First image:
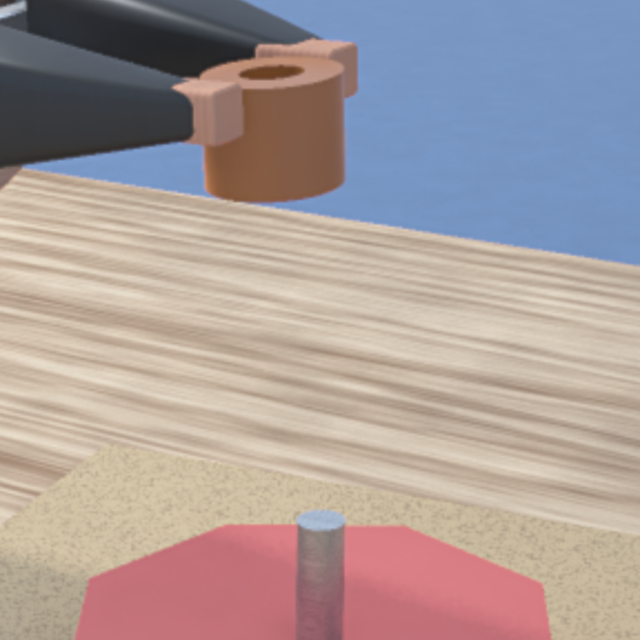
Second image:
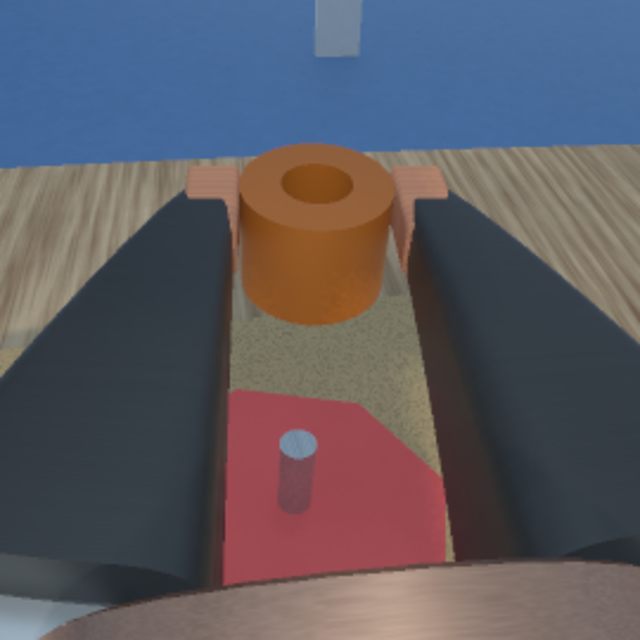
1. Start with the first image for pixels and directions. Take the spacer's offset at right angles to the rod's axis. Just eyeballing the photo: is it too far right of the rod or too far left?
It's too far left.
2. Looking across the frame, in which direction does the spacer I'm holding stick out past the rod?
To the left.
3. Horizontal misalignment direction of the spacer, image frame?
left
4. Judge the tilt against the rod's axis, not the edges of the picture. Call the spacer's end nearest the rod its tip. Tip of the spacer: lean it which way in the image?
Left
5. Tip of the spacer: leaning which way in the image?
Right
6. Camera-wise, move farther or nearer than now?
Nearer
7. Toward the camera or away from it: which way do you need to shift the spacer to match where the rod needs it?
Toward
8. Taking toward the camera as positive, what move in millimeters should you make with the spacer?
7.2 mm
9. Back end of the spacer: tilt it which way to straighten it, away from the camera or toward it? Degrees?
Toward the camera, 2°
